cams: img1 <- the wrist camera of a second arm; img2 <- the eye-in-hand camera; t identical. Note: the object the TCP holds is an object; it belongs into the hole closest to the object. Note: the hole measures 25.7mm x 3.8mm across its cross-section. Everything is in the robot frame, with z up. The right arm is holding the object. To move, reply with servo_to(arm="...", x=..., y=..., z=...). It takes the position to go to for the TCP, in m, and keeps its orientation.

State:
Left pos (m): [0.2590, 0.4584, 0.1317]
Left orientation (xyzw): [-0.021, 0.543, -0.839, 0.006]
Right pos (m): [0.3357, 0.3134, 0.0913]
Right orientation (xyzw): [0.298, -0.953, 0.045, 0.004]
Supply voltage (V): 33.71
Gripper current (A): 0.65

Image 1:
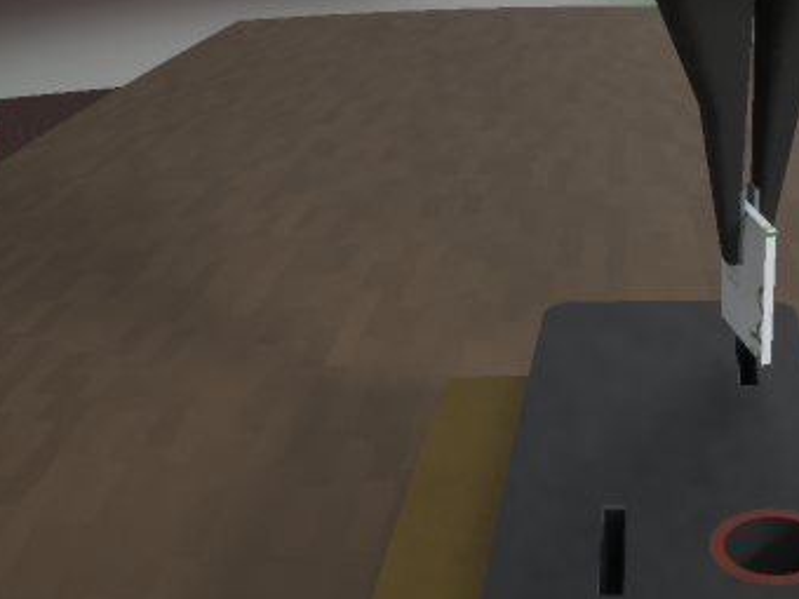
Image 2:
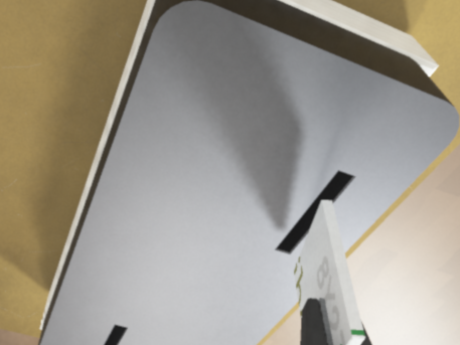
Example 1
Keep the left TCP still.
servo_to(arm="left", x=0.2590, y=0.4584, z=0.1317)
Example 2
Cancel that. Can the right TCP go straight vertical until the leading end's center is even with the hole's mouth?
servo_to(arm="right", x=0.3357, y=0.3134, z=0.0854)
